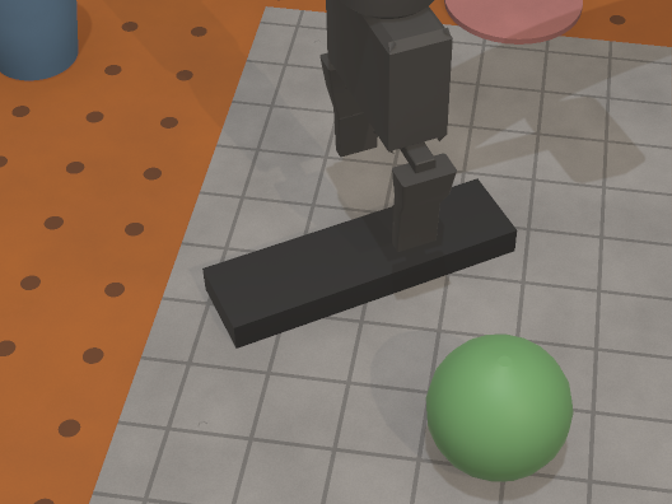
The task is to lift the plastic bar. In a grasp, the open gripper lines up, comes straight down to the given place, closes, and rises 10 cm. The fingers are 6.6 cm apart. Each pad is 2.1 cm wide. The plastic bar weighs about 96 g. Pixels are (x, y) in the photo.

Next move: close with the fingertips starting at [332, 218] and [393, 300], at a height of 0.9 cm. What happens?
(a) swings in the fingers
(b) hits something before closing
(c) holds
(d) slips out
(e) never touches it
c
